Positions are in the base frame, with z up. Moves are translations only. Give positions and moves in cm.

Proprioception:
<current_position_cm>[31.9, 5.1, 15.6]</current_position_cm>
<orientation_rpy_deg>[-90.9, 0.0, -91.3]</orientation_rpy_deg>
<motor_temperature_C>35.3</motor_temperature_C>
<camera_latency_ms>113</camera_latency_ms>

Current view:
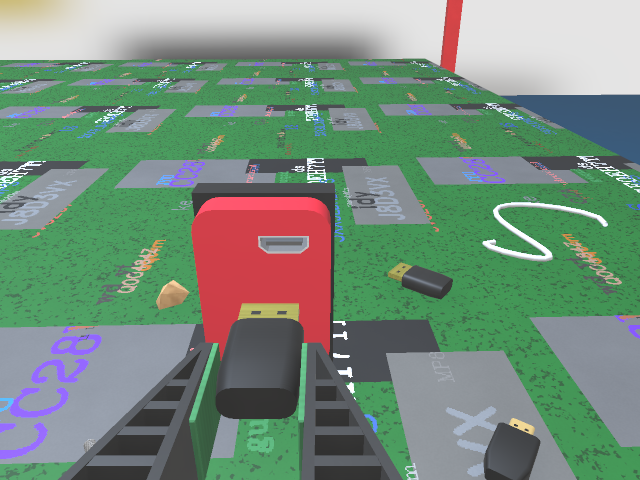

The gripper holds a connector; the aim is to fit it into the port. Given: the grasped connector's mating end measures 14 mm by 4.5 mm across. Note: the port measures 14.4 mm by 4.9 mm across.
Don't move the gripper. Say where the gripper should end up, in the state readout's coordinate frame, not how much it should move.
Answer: [31.9, 5.1, 15.6]
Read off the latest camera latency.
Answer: 113 ms
